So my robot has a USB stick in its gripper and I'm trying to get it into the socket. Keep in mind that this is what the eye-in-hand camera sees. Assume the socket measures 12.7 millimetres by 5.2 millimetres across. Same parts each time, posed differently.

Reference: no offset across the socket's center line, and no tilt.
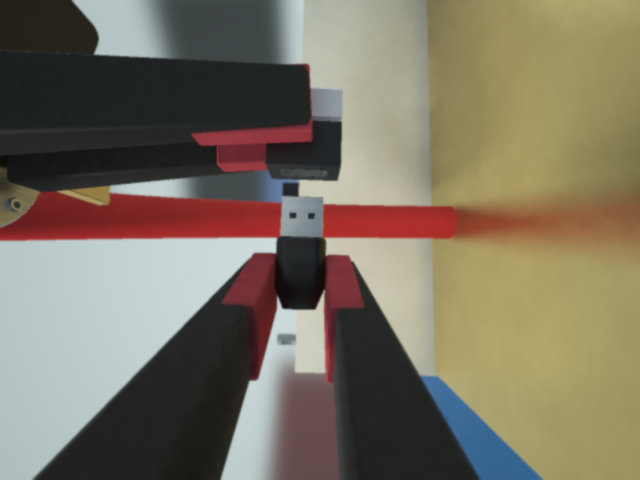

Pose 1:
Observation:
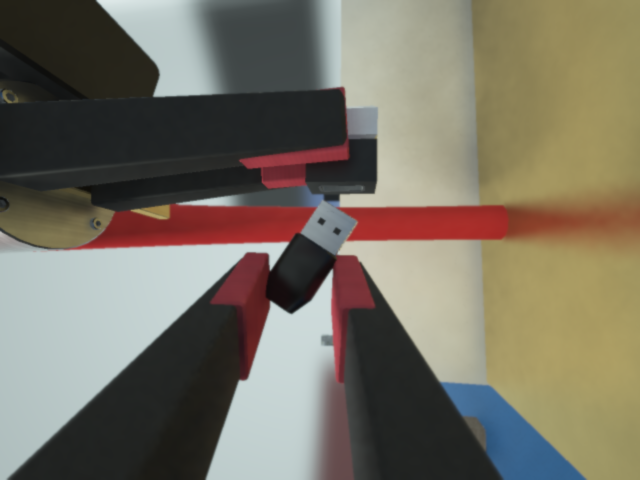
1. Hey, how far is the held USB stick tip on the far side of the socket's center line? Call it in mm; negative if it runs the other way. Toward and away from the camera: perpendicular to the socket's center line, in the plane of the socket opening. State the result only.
-5

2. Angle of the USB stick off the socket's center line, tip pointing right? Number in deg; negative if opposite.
32

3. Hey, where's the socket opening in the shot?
[341, 188]

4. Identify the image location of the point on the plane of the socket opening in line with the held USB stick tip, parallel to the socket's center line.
[340, 183]
